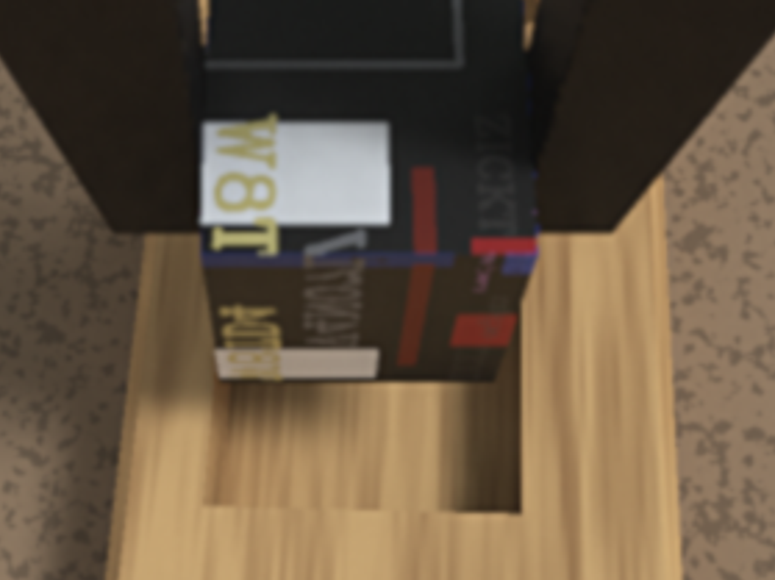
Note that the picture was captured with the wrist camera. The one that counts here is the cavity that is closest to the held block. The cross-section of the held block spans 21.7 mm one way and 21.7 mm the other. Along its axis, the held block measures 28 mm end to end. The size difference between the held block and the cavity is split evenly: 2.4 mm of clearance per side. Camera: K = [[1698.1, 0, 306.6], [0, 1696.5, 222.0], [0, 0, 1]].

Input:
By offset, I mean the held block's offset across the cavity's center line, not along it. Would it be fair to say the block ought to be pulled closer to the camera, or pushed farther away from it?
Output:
pulled
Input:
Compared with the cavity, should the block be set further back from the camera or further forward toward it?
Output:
Further forward
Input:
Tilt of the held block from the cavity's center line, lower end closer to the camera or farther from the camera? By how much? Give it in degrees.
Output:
Farther, 6.5 degrees
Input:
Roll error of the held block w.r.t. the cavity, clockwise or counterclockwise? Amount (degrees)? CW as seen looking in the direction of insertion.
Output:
Counterclockwise, 3.1 degrees
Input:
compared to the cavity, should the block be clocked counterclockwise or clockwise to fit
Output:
clockwise
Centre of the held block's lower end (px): (355, 256)
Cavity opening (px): (367, 362)
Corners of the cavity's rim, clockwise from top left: (228, 226), (522, 228), (522, 514), (202, 506)
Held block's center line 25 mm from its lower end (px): (365, 122)
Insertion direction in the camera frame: [0.09, 0.48, 0.88]
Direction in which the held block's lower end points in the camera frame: [0.00, 0.38, 0.92]
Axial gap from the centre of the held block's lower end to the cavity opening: 12 mm
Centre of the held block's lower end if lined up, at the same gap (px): (358, 304)
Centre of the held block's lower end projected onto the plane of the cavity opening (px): (364, 317)
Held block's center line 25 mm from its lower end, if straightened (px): (332, 90)
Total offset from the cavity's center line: 4 mm
